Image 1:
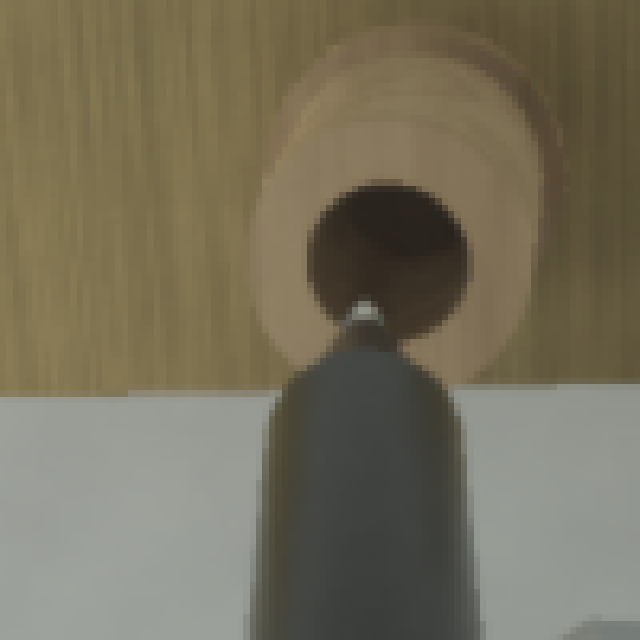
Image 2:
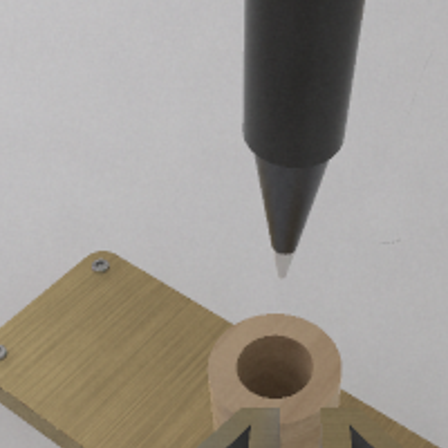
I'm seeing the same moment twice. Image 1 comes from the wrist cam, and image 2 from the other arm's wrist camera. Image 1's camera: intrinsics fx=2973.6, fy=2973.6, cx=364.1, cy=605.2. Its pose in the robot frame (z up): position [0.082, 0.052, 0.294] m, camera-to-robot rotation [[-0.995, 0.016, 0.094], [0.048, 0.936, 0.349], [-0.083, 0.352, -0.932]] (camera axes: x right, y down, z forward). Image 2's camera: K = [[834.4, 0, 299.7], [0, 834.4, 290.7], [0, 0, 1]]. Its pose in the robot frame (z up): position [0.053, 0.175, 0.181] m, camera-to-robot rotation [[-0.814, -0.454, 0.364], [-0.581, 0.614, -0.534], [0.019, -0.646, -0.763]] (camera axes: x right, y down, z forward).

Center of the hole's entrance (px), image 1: (388, 263)
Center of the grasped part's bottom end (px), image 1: (364, 311)
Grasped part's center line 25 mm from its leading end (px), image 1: (364, 422)
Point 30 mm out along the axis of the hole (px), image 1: (356, 368)
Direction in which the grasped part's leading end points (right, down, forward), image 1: [0.00, -0.38, 0.93]
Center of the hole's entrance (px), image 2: (274, 366)
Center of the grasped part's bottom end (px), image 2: (281, 275)
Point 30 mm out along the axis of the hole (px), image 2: (274, 245)
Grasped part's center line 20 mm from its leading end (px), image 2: (289, 184)
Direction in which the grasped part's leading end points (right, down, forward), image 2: [-0.07, 0.59, 0.81]
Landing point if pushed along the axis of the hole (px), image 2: (281, 358)
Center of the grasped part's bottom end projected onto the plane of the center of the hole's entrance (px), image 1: (387, 240)

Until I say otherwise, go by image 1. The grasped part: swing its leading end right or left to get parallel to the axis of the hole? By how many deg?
Right, 5°

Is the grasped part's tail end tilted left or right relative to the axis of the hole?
Right

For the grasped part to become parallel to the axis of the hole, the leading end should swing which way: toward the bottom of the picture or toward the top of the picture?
Down

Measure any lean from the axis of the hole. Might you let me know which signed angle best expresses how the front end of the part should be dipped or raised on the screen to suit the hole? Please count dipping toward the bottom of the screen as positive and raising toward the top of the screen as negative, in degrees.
+2°

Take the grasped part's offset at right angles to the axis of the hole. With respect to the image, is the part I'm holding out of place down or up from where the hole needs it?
up

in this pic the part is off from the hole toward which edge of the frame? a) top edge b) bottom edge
a
